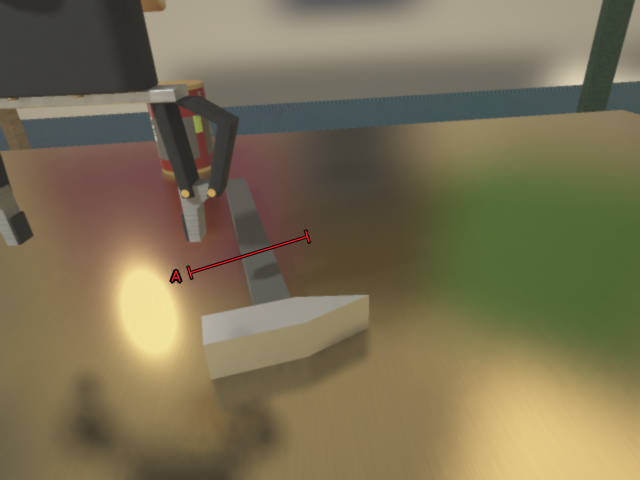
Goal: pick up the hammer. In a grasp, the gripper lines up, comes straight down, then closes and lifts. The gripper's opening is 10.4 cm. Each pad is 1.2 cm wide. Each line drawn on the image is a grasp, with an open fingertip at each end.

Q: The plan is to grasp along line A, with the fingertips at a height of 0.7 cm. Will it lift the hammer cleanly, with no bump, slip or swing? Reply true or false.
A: false
